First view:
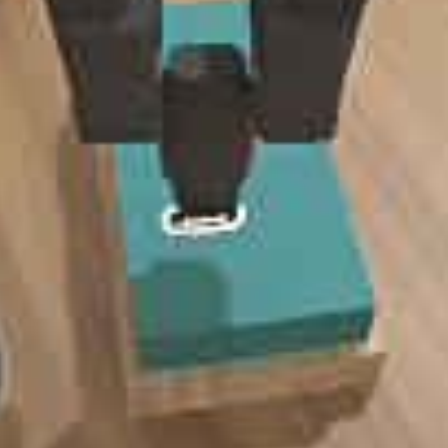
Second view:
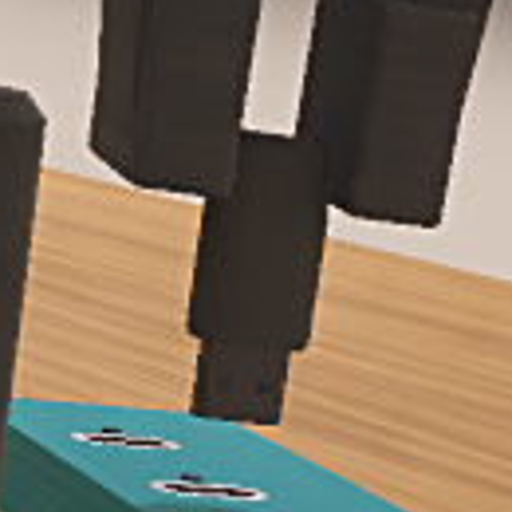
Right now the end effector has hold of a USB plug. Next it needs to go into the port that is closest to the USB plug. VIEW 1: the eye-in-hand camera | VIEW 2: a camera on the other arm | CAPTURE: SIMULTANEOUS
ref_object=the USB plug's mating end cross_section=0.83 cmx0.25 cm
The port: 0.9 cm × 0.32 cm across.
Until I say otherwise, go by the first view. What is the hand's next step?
Twist the USB plug 8° counterclockwise, as seen from its rear end. Move the USB plug 3 mm away from the camera. Then push it straight in.

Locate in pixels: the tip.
[206, 202]

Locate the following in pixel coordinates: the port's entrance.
[203, 217]

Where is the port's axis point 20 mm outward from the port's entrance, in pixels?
[202, 115]

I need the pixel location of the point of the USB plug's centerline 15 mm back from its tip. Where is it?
[206, 122]

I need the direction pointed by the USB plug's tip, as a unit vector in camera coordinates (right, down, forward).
[0.00, 0.71, 0.70]

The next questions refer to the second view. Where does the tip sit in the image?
[234, 420]

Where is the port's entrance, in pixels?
[209, 491]

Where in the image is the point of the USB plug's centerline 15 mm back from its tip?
[260, 251]

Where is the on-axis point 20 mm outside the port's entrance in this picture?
[242, 271]

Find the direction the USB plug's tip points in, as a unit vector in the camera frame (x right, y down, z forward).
[-0.16, 0.96, 0.23]

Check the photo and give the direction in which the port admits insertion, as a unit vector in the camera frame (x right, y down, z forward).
[-0.16, 0.96, 0.23]

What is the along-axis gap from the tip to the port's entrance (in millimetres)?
7

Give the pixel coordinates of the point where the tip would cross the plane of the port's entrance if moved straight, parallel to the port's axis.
[222, 499]

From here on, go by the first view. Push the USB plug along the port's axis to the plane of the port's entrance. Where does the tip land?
[206, 236]
